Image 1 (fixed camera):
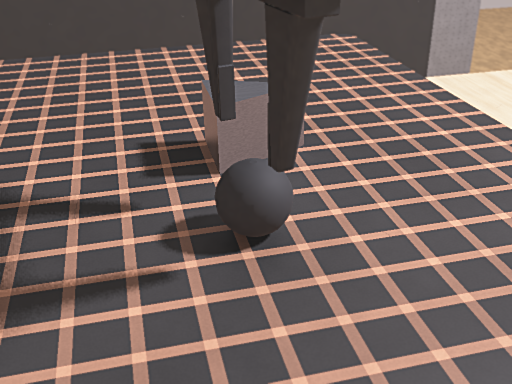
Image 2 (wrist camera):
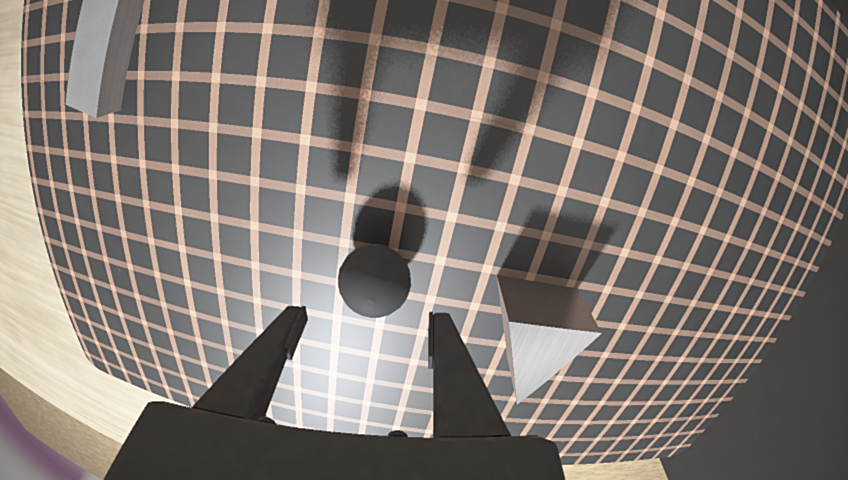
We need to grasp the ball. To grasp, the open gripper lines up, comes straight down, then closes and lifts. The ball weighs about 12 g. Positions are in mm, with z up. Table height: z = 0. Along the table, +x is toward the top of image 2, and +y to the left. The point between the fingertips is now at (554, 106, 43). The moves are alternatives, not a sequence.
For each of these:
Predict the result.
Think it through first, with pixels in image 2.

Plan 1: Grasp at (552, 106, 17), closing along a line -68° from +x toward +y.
Open fingertips: (330, 298) and (426, 266)
Their height above the table: 17 mm
Way in: clear.
The fingers overlap it by 17 mm from their tips.
Width at the pads: 33 mm
Once gripped, the pads press on it head-on.
Weight: about 12 g
Center of mass: (374, 280), 1 mm horizontally from the middle of where it's gripped
The pads can hold that.
Answer: It's held firmly, and lifts cleanly.

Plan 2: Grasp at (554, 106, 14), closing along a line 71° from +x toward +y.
Open fingertips: (324, 260) and (425, 291)
Their height above the table: 14 mm
Way in: clear.
The fingers overlap it by 19 mm from their tips.
Width at the pads: 33 mm
Once gripped, the pads press on it head-on.
Weight: about 12 g
Center of mass: (374, 280), 1 mm horizontally from the middle of where it's gripped
The pads can hold that.
Answer: It's held firmly, and lifts cleanly.
